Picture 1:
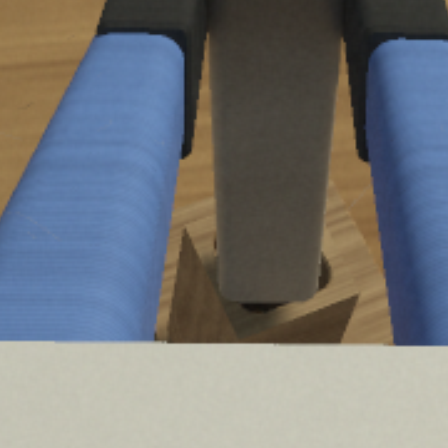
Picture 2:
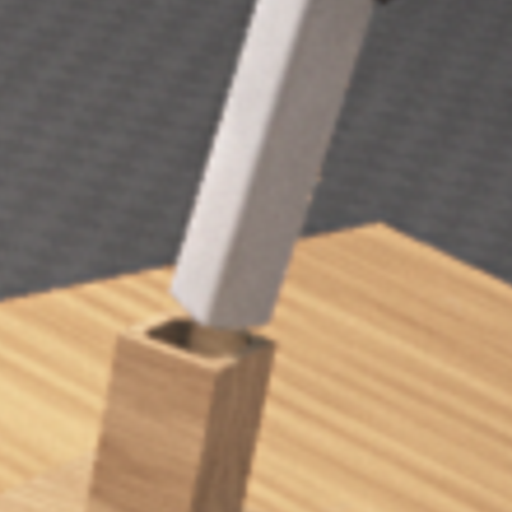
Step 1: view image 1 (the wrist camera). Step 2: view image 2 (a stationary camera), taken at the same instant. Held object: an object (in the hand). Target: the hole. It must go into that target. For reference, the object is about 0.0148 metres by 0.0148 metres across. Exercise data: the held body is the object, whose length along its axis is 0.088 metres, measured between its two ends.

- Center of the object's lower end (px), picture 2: (219, 310)
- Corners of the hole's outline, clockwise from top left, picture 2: (139, 334), (183, 313), (256, 339), (211, 361)
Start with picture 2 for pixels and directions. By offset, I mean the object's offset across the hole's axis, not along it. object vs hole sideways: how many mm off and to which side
2.8 mm, right
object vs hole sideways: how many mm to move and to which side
2.8 mm, left
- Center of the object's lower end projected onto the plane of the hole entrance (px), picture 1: (264, 273)
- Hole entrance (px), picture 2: (197, 337)
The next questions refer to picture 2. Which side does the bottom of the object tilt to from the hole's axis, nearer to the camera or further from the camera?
Further
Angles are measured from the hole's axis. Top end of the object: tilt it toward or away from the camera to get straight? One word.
away
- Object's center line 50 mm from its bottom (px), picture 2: (300, 50)
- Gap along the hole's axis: 5.4 mm
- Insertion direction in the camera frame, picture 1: [-0.15, 0.57, 0.81]
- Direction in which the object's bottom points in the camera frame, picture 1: [-0.04, 0.54, 0.84]
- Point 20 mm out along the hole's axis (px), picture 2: (218, 231)
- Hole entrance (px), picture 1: (272, 258)
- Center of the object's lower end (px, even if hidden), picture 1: (268, 258)
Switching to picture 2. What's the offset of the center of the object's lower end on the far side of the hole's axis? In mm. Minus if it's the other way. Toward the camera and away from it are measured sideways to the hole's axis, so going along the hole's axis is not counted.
0.7
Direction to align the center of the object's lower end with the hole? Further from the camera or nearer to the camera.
Nearer
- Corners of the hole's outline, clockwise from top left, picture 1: (207, 234), (294, 203), (336, 283), (248, 317)
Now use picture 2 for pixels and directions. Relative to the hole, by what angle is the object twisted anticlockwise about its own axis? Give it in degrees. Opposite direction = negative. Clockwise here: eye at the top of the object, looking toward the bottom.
-26
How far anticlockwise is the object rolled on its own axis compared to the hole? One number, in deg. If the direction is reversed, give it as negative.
-26
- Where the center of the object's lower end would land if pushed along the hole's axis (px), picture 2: (213, 338)
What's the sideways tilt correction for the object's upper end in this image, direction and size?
Left, 6°
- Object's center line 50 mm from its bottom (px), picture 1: (273, 87)
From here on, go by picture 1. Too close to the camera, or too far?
Too close.
